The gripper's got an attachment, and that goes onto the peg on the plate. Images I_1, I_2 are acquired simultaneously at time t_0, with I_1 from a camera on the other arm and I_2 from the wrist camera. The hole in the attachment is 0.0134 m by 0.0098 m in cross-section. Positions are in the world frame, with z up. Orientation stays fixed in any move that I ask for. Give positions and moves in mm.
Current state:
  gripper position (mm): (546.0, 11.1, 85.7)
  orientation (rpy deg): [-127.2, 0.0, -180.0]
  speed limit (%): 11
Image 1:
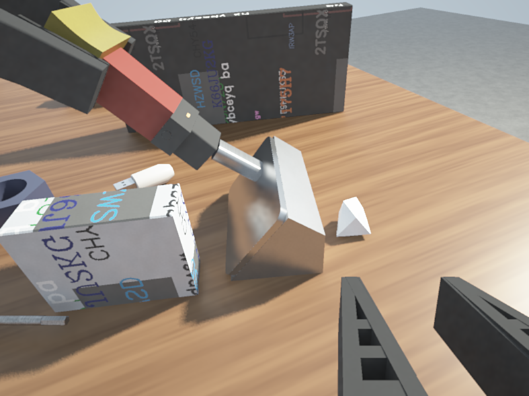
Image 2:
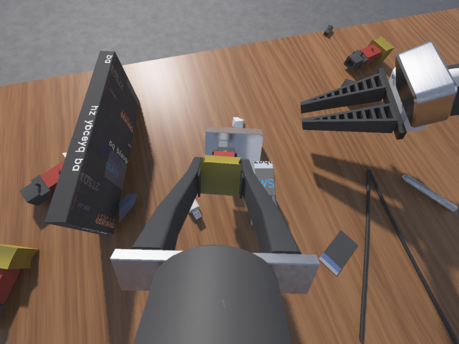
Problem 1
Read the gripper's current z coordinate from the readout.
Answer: 85.7 mm
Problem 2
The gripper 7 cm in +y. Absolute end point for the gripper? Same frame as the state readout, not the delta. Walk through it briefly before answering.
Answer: Now at (546.0, 11.1, 85.7)
Move by (0.0, 70.0, 0.0)
x: 546.0 + 0.0 = 546.0
y: 11.1 + 70.0 = 81.1
z: 85.7 + 0.0 = 85.7
So: (546.0, 81.1, 85.7)
